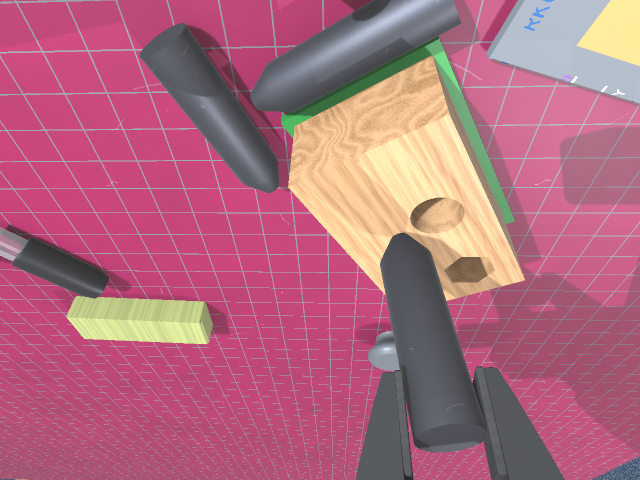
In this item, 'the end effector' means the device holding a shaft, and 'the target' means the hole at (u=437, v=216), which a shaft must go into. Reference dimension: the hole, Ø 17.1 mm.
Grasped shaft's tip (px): (400,240)
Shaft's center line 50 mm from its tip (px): (435,380)
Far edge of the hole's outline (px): (438,233)
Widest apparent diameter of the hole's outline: 55 px
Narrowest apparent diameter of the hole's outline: 35 px
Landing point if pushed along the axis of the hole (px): (399,234)

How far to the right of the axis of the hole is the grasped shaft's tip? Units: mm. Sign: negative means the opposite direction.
-12.7

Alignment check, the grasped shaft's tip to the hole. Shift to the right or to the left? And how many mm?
Right, 12.7 mm

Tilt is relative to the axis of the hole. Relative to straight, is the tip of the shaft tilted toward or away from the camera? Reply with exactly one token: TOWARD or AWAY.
AWAY

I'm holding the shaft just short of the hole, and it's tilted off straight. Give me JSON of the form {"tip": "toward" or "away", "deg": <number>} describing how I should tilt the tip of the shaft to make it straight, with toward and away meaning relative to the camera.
{"tip": "toward", "deg": 4}

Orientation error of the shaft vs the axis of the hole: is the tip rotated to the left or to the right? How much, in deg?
Left, 5 degrees

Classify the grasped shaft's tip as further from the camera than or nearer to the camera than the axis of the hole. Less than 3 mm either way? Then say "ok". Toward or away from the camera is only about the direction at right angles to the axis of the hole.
Further

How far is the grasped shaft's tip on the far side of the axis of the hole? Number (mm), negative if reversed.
6.0
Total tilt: 7 degrees
